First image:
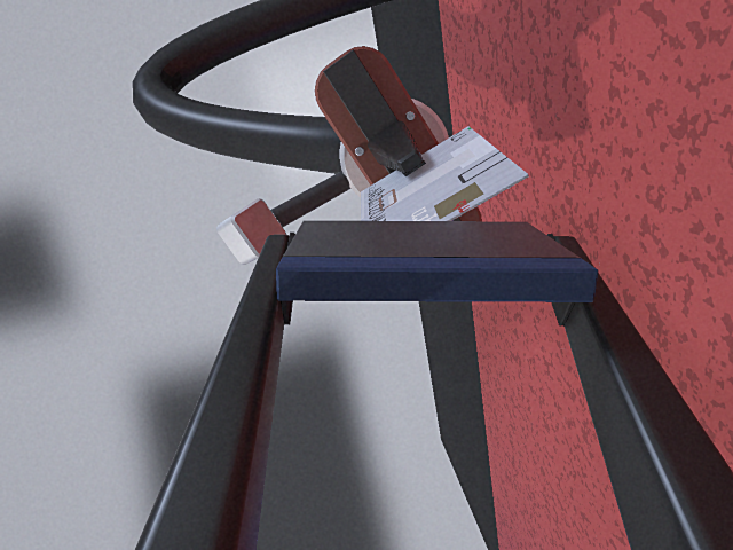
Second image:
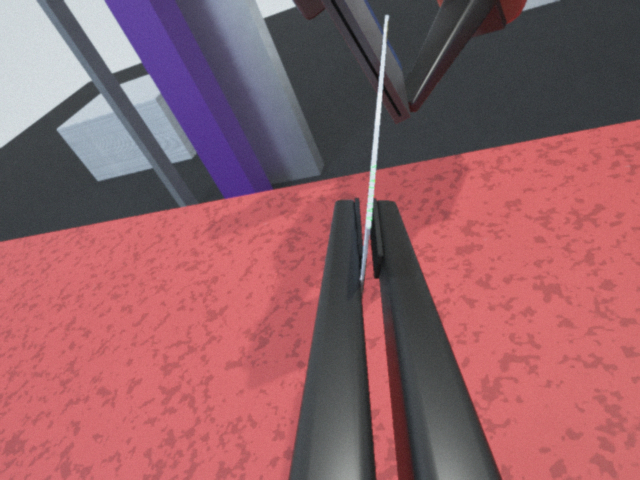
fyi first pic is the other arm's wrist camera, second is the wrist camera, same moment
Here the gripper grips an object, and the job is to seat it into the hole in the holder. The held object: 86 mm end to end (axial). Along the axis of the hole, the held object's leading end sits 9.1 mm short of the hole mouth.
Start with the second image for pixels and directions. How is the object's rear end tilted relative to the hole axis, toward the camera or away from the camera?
Away

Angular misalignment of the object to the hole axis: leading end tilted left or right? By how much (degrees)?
Right, 6°

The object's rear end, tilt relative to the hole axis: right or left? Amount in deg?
Left, 6°

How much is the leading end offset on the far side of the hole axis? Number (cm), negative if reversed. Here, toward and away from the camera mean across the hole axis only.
0.78

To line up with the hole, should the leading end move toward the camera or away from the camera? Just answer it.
Toward

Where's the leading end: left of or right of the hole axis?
Right

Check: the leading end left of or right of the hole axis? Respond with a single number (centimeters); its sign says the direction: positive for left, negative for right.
-0.31

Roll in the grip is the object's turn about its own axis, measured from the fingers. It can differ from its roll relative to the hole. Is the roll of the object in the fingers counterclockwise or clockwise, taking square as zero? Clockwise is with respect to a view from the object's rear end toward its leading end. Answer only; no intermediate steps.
Counterclockwise

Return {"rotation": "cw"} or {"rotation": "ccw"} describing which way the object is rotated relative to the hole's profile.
{"rotation": "cw"}
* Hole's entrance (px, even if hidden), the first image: (414, 232)
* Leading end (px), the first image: (441, 225)
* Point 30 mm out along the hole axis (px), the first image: (406, 212)
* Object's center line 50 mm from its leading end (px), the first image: (422, 181)
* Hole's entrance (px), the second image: (367, 60)
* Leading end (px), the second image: (379, 91)
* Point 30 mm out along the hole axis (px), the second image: (371, 106)
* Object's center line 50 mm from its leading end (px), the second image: (370, 192)
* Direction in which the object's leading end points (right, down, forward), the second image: [0.13, -0.78, 0.61]
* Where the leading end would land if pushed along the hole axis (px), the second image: (378, 79)
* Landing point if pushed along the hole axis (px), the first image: (446, 232)
